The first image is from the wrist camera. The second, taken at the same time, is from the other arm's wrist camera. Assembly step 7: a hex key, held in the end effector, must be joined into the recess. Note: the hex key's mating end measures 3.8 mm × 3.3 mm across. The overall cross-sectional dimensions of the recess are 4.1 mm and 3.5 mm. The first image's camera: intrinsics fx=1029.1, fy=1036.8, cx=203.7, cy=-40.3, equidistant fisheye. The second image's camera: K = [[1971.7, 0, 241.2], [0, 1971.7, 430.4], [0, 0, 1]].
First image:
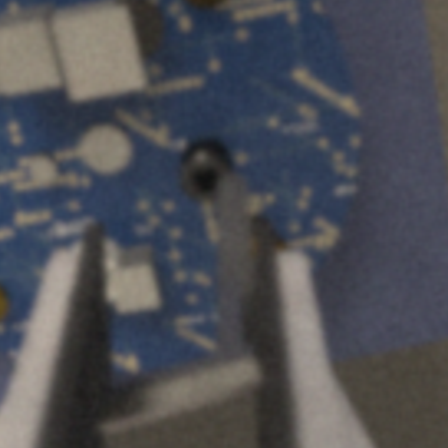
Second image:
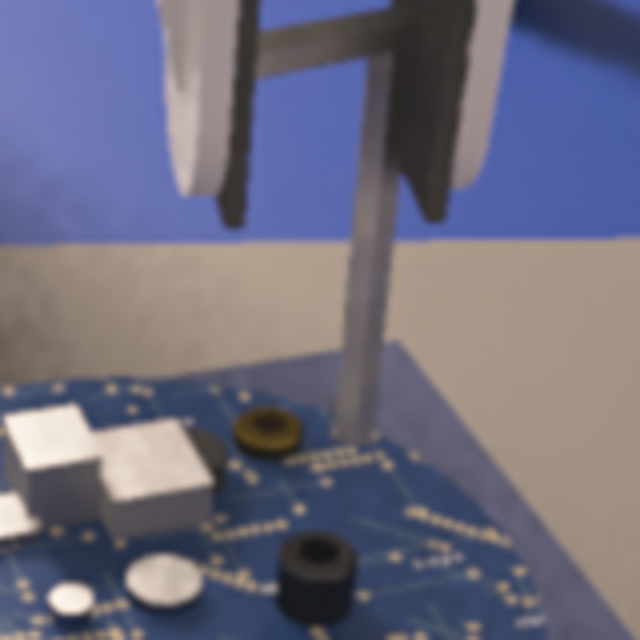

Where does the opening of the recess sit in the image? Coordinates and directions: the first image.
[206, 180]
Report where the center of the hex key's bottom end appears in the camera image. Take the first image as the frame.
[231, 186]
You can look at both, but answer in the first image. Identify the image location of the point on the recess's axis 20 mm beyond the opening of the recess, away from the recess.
[205, 262]
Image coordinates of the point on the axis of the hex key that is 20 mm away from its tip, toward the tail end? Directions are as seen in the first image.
[235, 273]
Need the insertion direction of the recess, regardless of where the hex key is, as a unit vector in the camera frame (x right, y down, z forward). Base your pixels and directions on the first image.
[0.01, -0.24, 0.97]
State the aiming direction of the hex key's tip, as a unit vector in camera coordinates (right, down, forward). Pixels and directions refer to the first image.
[0.01, -0.22, 0.97]
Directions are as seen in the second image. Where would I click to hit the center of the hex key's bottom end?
[353, 436]
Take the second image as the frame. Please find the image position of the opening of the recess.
[318, 551]
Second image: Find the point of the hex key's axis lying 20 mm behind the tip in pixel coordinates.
[373, 227]
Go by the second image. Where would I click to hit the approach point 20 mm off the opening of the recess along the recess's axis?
[337, 355]
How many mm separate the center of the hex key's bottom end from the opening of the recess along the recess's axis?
9 mm
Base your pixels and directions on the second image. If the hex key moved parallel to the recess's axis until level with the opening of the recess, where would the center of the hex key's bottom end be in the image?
[344, 523]
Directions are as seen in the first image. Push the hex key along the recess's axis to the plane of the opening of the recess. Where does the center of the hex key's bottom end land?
[230, 152]
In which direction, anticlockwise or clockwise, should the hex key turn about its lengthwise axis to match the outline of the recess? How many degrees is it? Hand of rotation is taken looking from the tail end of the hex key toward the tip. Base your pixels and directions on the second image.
Can't tell exactly from this view: somewhere between 29 degrees clockwise and 0 degrees. I'd look again from closer, or from another side.
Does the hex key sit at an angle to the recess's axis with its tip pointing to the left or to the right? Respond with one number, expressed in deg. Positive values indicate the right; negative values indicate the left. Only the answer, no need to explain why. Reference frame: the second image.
0
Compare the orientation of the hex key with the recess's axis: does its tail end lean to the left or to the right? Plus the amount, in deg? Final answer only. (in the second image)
0 degrees
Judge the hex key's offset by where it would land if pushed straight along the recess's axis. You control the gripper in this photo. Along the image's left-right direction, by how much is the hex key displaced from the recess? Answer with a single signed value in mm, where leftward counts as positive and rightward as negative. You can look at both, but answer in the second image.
-2 mm
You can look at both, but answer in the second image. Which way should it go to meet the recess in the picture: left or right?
Left
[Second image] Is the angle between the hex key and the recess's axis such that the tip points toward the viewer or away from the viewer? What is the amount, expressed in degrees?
1 degree toward
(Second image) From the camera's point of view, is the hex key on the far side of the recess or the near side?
The far side
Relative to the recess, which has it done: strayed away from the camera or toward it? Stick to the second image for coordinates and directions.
away
